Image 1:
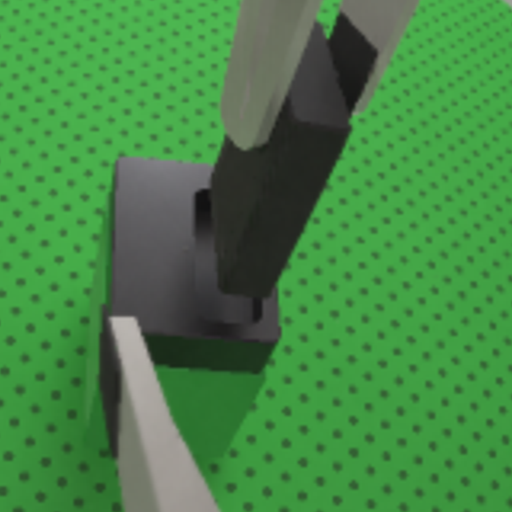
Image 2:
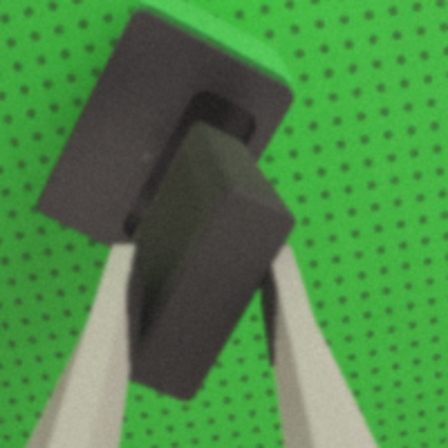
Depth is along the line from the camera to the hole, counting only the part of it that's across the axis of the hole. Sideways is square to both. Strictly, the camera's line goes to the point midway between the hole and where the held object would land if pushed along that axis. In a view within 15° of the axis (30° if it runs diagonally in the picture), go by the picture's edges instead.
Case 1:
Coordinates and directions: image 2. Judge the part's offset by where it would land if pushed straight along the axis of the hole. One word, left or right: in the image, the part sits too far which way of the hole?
left

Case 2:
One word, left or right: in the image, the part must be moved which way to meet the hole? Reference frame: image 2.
right

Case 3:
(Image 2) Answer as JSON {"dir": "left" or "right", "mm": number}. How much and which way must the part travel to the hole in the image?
{"dir": "right", "mm": 1.3}

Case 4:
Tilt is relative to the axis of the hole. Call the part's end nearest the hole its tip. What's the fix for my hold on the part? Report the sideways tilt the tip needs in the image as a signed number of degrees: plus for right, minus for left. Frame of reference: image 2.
6°

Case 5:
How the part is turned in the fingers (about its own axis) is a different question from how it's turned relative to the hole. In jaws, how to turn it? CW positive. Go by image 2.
-28°

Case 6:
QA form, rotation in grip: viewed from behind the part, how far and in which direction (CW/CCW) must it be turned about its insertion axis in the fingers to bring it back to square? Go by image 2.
28° CCW

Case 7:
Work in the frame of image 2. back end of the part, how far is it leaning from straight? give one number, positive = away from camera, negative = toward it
-3°

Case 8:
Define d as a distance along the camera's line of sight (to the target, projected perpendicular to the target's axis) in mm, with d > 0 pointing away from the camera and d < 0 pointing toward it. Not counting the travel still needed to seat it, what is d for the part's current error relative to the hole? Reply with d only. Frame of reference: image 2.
3.4

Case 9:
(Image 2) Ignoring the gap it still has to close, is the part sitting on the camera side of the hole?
No
